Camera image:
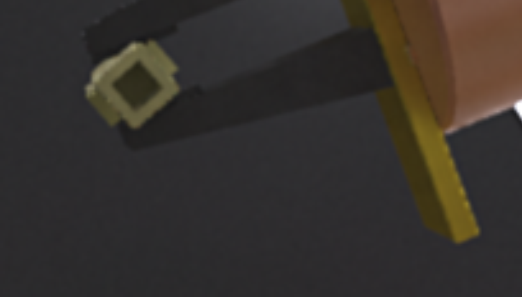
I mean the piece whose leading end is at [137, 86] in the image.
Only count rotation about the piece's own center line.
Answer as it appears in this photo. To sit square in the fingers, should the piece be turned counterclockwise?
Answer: no
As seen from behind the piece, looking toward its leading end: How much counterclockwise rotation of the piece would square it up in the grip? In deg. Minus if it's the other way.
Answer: 19
